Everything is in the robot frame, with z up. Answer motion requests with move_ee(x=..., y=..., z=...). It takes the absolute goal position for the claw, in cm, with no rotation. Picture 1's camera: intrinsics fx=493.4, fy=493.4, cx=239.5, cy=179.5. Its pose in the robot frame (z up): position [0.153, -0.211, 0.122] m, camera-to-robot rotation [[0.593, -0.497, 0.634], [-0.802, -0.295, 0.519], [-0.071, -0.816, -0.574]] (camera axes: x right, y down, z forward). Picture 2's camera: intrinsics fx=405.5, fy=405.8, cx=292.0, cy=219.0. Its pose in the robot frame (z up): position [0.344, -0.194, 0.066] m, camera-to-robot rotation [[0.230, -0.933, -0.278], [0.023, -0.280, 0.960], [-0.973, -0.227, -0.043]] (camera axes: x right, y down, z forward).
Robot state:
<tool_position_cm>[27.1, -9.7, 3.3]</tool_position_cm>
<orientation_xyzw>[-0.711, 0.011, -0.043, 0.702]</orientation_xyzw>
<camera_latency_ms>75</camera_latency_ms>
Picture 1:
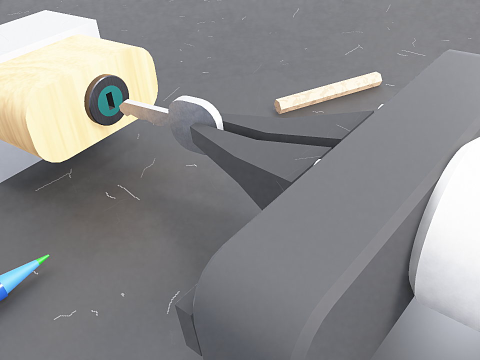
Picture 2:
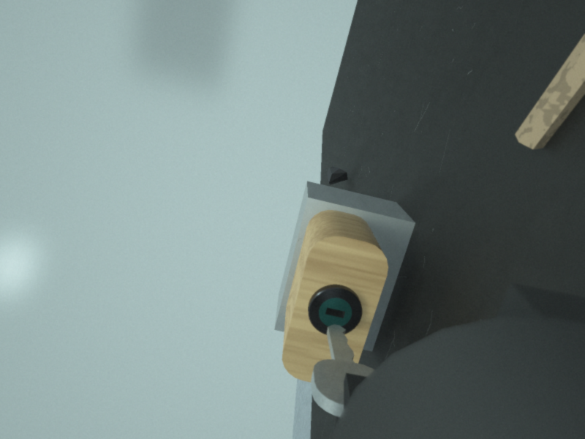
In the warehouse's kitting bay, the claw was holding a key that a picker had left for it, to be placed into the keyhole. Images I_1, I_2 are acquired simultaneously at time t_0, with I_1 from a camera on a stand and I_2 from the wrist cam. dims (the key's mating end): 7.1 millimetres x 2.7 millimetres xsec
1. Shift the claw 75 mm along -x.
move_ee(x=19.6, y=-9.7, z=3.3)
